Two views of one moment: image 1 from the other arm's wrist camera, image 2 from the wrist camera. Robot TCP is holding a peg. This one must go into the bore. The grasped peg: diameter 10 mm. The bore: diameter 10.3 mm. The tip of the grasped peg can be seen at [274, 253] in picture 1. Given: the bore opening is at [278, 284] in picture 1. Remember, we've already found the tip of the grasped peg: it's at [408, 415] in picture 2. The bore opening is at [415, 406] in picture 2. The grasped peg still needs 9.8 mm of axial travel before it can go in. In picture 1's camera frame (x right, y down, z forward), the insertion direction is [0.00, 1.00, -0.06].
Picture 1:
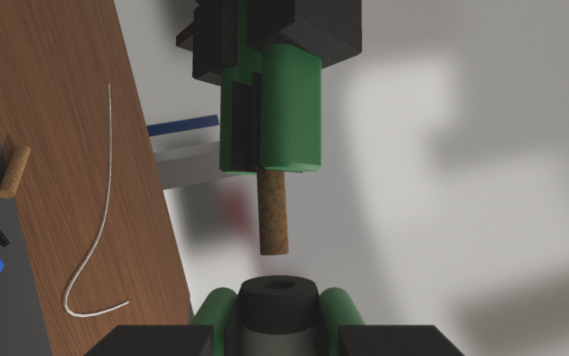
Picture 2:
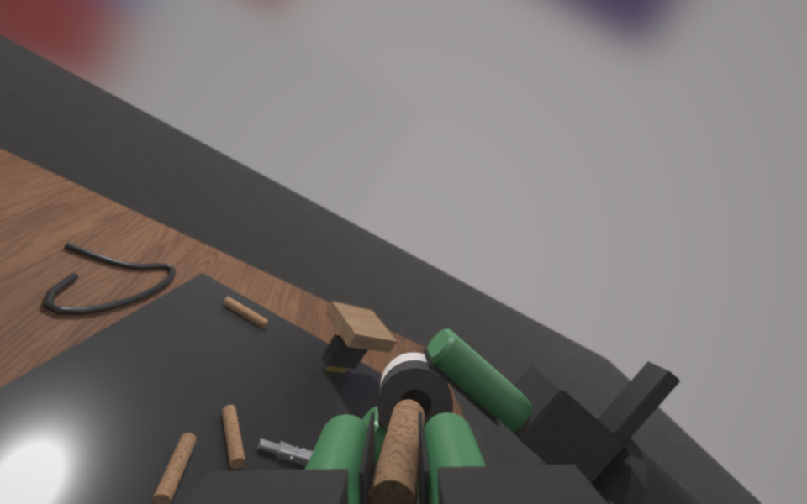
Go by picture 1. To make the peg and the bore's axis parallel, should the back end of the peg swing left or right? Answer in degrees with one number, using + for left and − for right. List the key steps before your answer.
Leading end at [274, 253]
20 mm back along its center line: [271, 195]
If it were straight, that would be at [274, 195]
The difference has a component of 3.0 px left
At about 2.85 px/mm, that's 3.0 / 2.85 = 1.1 mm
Its back end leans asin(1.1 / 20) = 3° that way, so its leading end points right
=> -3
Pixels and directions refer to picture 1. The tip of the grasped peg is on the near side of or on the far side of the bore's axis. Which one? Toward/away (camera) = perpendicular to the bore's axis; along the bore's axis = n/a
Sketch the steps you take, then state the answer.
Picture 1: leading end at [274, 253], bore at [278, 284]
Picture 2: leading end at [408, 415], bore at [415, 406]
Let g be the gap along the axis, d the offset away from picture 1's camera, and s the offset to the right in picture 1
s ≈ -1.4 mm
In picture 1 it looks 10.0 mm out along the axis: 0.97 g + 0.25 d = 10.0
In picture 2 it looks 2.6 mm out along the axis: 0.32 g - 0.67 d - 0.67 s = 2.6
Solving: g = 9.7 mm, d = 2.2 mm
=> far side
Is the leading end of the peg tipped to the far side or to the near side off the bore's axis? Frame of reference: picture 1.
near side
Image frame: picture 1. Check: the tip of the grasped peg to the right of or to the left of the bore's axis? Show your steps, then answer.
Leading end at [274, 253], bore at [278, 284]
Gap along the axis ≈ 9.8 mm
Pushed straight in, it lands at [274, 282]
Its miss has a component of 4.0 px left
Scale that way ≈ 2.94 px/mm
Offset = 4.0 / 2.94 = 1.4 mm
=> left
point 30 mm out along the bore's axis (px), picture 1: [278, 194]
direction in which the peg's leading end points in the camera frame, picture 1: [0.05, 0.99, -0.12]
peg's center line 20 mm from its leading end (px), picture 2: [403, 442]
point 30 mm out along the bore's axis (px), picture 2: [418, 443]
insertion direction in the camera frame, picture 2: [0.00, 0.01, 1.00]
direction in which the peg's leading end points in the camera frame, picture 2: [0.08, 0.00, 1.00]
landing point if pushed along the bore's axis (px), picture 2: [407, 405]
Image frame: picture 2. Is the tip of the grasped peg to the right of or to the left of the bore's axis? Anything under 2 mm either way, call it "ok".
left
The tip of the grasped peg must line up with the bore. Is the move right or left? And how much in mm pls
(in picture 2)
right, 2.4 mm
